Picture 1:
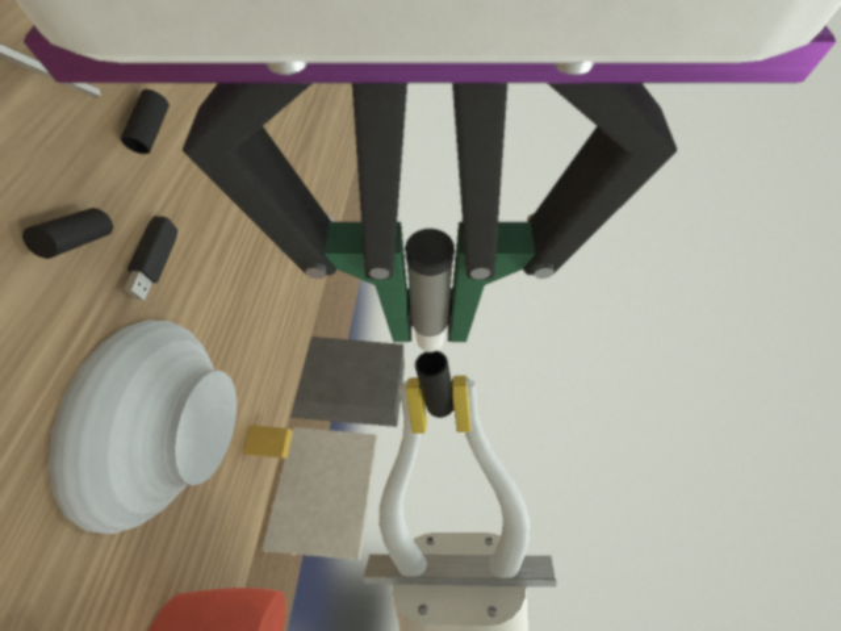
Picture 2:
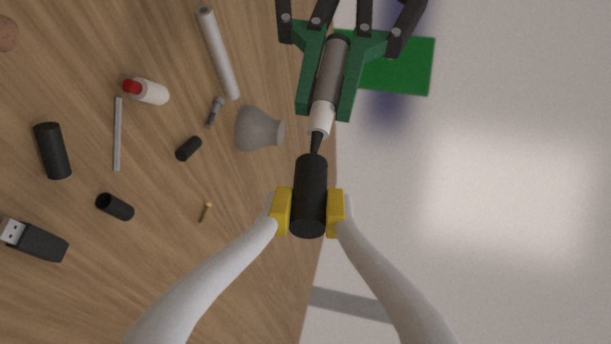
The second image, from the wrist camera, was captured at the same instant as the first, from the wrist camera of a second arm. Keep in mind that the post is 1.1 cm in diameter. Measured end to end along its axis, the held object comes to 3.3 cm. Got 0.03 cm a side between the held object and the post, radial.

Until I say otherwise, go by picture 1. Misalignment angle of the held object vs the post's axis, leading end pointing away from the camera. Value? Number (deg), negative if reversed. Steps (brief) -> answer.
Leading end at (431, 363)
30 mm back along its center line: (440, 401)
If it were straight, that would be at (431, 386)
The difference has a component of 15.4 px closer to the camera
At about 2.11 px/mm, that's 15.4 / 2.11 = 7.3 mm
Its back end leans asin(7.3 / 30) = 14° that way, so its leading end points farther from the camera
Answer: 14
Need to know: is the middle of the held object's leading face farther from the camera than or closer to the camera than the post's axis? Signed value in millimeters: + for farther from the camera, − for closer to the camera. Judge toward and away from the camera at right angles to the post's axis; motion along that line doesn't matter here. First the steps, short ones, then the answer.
Picture 1: leading end at (431, 363), post at (429, 349)
Picture 2: leading end at (311, 163), post at (313, 152)
Let g be the gap along the axis, d the offset away from picture 1's camera, and s the offset to the right in picture 1
s ≈ 0.6 mm
In picture 1 it looks 5.3 mm out along the axis: 0.4 g - 0.92 d = 5.3
In picture 2 it looks 4.7 mm out along the axis: 0.87 g + 0.48 d - 0.05 s = 4.7
Solving: g = 6.9 mm, d = -2.7 mm
Answer: -2.7
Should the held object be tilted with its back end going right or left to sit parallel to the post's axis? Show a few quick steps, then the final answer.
Leading end at (431, 363)
30 mm back along its center line: (440, 401)
If it were straight, that would be at (431, 386)
The difference has a component of 9.1 px right
At about 2.18 px/mm, that's 9.1 / 2.18 = 4.2 mm
Its back end leans asin(4.2 / 30) = 8° that way, so its leading end points left
Answer: Left
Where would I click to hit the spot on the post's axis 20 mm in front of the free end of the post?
(429, 368)
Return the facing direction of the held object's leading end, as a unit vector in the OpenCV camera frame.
[-0.14, -0.66, -0.74]
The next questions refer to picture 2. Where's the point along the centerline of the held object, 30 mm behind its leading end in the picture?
(307, 223)
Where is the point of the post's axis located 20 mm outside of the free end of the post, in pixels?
(304, 194)
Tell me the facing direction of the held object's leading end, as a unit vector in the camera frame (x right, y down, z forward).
[0.07, -0.76, 0.65]
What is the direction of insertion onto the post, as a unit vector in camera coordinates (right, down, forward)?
[0.20, -0.88, 0.43]
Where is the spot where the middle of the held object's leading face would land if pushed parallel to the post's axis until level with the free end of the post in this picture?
(314, 149)
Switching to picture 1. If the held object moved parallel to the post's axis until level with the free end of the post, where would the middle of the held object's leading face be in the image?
(431, 356)
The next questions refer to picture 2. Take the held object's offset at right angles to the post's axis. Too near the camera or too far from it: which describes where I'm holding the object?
Too near the camera.
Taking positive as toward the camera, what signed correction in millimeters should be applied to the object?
-2.8 mm
